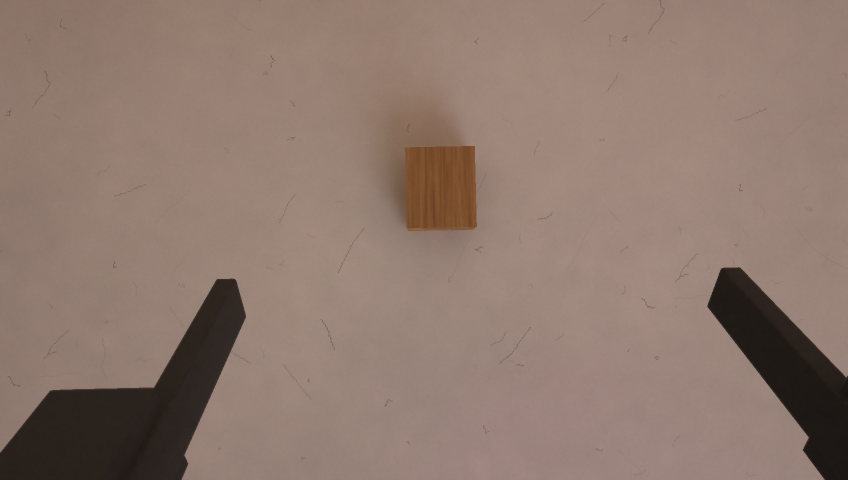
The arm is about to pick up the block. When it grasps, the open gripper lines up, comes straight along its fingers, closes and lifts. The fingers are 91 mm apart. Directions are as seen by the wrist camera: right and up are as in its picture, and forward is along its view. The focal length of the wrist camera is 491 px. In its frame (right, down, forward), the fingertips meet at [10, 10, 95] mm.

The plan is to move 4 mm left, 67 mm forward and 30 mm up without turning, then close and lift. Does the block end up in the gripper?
Yes

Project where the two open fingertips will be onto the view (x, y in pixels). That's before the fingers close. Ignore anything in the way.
[305, 180] and [581, 174]

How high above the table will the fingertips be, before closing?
12 mm

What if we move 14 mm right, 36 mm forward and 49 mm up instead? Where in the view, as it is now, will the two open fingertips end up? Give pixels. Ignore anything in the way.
[346, 96] and [685, 89]

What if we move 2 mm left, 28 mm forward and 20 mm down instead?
[275, 362] and [636, 354]
